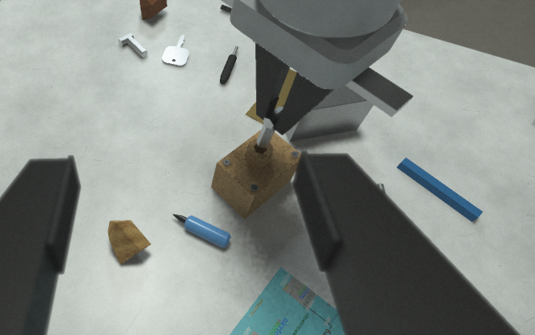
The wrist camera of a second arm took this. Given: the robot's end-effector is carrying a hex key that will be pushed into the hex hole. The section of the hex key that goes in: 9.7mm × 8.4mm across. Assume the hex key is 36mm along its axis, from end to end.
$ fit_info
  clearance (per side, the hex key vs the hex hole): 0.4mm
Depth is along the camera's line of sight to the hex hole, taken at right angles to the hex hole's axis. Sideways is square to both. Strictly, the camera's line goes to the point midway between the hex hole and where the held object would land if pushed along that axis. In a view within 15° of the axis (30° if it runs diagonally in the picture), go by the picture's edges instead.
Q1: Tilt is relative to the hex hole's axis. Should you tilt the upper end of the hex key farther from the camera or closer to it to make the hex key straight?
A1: farther
